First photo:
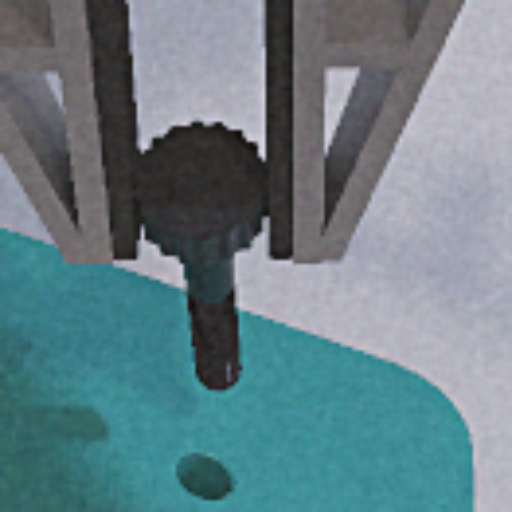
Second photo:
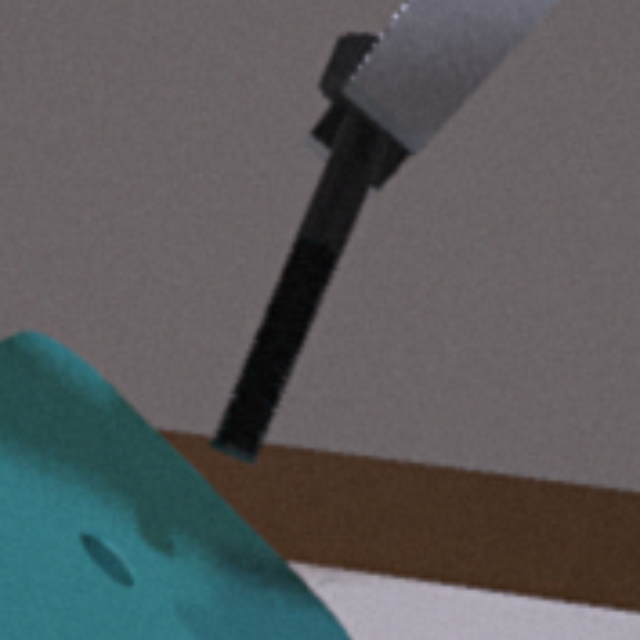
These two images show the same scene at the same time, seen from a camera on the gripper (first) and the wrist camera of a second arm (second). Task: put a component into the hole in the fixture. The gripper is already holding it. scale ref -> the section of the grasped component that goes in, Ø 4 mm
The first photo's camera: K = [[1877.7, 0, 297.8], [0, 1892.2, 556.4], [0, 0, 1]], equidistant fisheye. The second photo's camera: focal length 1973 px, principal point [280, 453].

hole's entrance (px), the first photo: [204, 474]
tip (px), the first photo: [218, 371]
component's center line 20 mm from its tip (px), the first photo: [208, 264]
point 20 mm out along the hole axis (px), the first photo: [292, 323]
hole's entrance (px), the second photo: [109, 558]
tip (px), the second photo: [232, 454]
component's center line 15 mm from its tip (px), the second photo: [307, 273]
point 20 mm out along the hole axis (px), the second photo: [297, 374]
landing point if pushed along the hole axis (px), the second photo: [127, 556]
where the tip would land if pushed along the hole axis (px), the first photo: [171, 456]
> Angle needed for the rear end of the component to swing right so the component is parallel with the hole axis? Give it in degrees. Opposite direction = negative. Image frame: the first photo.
+13
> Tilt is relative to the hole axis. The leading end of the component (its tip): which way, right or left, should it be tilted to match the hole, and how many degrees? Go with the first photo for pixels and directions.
Left, 13°
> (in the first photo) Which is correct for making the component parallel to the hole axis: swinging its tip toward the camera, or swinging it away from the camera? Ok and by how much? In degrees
toward, 29°
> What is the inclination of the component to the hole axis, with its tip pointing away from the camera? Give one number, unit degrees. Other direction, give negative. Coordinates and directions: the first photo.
+29
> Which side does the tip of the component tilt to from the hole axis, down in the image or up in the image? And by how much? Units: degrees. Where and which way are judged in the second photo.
down, 23°
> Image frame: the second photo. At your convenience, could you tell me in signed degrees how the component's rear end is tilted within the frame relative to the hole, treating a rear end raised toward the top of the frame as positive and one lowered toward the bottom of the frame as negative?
+23°
